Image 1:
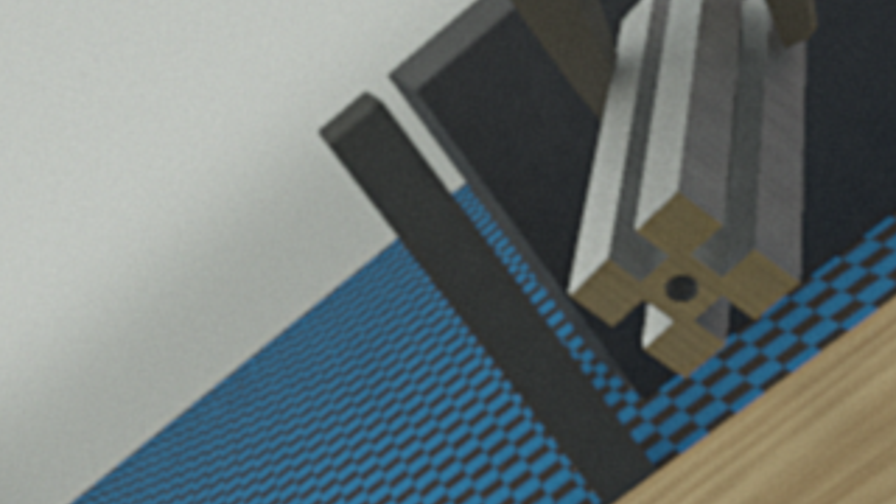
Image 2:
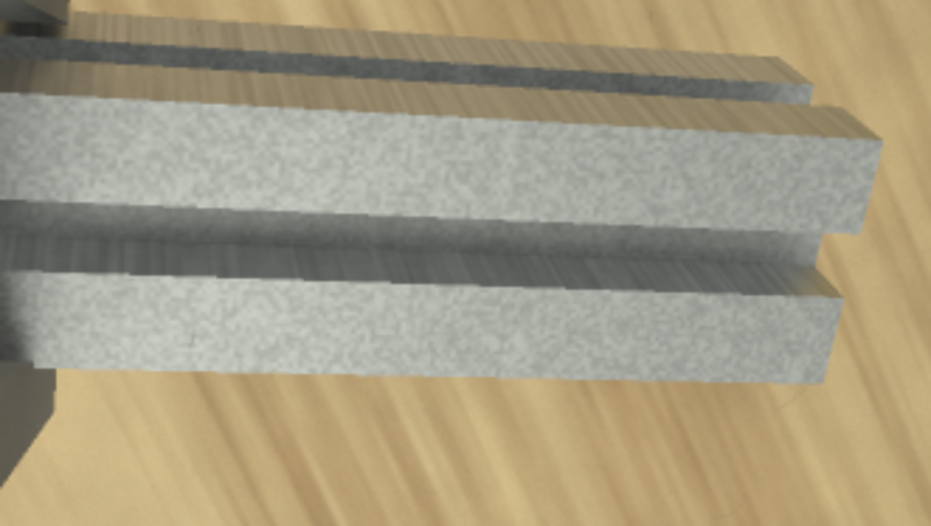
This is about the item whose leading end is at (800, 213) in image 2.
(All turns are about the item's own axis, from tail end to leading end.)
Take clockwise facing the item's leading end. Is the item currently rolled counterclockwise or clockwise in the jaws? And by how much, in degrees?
22° counterclockwise

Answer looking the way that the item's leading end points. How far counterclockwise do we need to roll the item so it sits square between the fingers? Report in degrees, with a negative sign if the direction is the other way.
22

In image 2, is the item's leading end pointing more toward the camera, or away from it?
away

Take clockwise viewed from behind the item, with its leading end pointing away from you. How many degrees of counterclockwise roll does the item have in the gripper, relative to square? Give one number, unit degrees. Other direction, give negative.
-22
